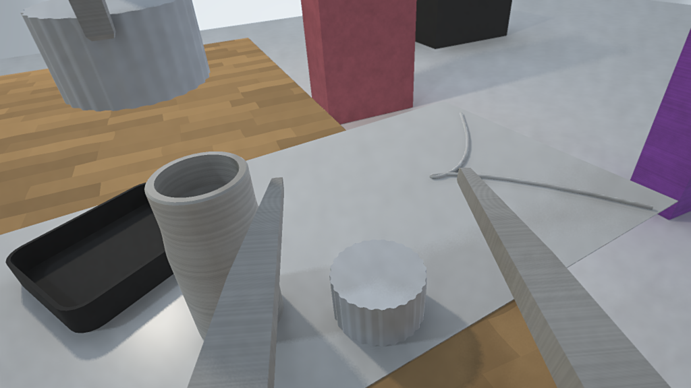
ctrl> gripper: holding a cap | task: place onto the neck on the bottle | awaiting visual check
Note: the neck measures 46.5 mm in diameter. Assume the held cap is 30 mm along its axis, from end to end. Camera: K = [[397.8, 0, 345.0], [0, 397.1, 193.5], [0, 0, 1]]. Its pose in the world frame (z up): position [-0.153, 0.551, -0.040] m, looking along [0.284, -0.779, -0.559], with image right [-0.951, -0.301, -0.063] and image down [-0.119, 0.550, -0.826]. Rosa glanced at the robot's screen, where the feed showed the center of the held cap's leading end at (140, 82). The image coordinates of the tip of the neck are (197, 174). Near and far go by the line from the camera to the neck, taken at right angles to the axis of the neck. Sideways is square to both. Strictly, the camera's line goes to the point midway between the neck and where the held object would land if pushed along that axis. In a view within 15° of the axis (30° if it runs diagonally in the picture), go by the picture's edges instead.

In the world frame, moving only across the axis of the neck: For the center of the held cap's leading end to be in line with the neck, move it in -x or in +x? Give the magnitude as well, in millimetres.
-x, 7.7 mm
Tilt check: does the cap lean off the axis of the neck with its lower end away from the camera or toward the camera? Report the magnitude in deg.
Away, 3°
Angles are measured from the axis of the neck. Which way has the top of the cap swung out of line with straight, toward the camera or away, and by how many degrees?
Toward the camera, 3°
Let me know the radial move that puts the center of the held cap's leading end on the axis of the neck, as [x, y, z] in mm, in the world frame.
[-7.7, -6.1, 0.0]
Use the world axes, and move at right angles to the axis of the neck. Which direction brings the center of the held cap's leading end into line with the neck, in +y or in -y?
-y
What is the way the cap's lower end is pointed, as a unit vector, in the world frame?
[0.03, -0.04, -1.00]
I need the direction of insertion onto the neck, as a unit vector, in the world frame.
[0.00, 0.00, -1.00]
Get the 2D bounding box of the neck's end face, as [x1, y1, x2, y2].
[146, 151, 246, 202]
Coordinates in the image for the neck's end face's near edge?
(206, 197)
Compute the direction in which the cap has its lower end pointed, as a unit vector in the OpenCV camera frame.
[0.04, 0.80, 0.60]
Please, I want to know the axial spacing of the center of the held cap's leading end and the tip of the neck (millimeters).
45.1 mm
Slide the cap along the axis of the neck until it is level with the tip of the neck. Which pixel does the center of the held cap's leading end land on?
(175, 179)
